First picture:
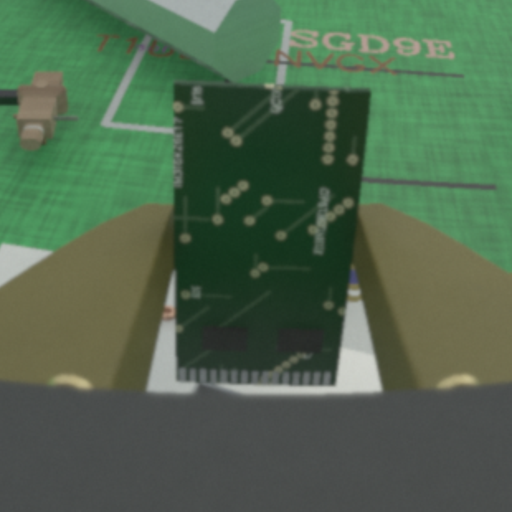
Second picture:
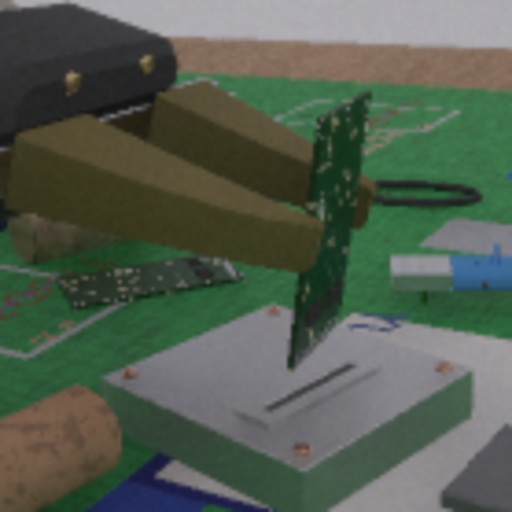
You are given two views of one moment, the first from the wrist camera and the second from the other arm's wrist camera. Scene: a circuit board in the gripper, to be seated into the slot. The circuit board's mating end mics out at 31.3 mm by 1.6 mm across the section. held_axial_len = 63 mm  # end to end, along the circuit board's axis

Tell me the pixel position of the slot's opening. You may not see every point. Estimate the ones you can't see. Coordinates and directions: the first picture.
(270,409)
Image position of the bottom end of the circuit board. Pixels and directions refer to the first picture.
(256,383)
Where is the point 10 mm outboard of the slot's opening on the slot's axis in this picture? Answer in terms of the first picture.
(272,381)
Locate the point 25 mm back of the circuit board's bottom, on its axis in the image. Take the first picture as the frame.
(261,283)
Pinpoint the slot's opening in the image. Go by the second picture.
(310,385)
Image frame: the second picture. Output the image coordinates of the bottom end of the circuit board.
(313,346)
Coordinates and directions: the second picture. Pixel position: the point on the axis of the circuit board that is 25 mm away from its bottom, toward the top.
(325,255)
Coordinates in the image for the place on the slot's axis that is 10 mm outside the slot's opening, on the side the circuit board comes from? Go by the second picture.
(309,349)
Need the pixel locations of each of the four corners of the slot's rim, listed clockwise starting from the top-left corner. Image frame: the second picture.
(261,407), (347,362), (356,365), (270,410)
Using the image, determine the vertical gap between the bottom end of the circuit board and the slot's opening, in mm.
9.4
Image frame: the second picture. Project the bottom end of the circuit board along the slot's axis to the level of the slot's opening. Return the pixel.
(314,379)
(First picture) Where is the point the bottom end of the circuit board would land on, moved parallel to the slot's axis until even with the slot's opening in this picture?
(254,409)
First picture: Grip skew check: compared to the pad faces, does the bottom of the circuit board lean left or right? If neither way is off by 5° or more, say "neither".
neither
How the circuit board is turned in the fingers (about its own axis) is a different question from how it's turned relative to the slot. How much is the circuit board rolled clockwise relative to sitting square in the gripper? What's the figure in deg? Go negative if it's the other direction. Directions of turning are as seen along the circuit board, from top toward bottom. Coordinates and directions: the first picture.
-1
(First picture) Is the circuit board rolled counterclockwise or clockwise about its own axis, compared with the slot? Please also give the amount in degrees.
19° counterclockwise
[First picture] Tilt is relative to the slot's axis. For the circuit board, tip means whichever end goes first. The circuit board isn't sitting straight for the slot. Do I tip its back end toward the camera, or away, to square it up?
Toward
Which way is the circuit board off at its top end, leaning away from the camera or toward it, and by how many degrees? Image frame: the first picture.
Away from the camera, 9°
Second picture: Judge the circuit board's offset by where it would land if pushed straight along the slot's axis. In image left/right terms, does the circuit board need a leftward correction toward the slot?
Yes
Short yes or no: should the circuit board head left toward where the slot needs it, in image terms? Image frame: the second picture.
Yes
